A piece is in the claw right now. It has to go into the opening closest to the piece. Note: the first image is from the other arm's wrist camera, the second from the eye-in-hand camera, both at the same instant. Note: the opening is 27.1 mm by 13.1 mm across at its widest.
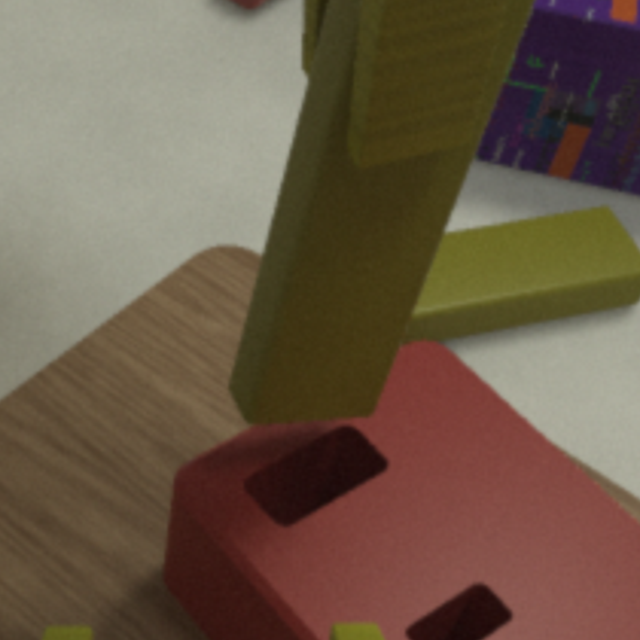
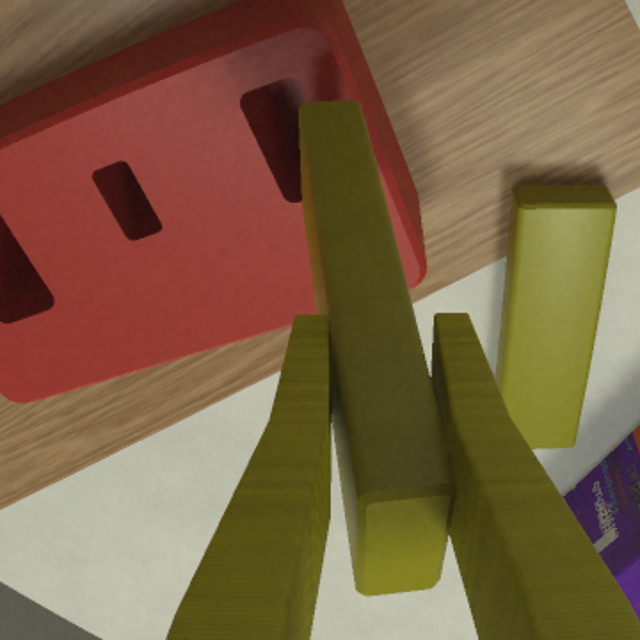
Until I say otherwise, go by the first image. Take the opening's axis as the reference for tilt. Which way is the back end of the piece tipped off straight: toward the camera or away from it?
The back end is tipped away from the camera.

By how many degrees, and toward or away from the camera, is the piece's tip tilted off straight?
10 degrees, toward the camera.

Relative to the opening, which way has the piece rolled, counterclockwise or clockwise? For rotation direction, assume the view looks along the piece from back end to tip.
Clockwise

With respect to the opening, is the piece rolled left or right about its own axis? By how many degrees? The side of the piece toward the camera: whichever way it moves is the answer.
Left, 20 deg

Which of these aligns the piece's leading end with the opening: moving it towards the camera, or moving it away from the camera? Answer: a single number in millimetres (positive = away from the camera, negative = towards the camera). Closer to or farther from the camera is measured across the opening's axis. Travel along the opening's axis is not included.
-5.8

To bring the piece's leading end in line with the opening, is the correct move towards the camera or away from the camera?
Towards
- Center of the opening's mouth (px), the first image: (316, 473)
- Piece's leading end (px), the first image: (300, 403)
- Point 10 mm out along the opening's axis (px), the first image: (326, 439)
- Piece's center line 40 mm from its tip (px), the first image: (365, 202)
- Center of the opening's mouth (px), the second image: (291, 142)
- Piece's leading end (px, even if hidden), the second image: (330, 155)
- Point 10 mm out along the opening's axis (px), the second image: (288, 164)
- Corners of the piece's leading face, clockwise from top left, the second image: (303, 104), (355, 101), (355, 202), (306, 206)
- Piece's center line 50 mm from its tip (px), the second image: (366, 346)
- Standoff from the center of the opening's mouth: 10.9 mm
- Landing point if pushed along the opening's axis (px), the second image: (331, 131)
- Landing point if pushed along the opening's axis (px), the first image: (290, 442)

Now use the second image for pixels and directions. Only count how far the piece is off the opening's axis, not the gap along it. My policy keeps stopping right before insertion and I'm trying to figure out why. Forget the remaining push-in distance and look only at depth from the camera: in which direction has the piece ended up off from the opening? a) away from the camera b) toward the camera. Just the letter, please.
b

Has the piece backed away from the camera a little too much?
No
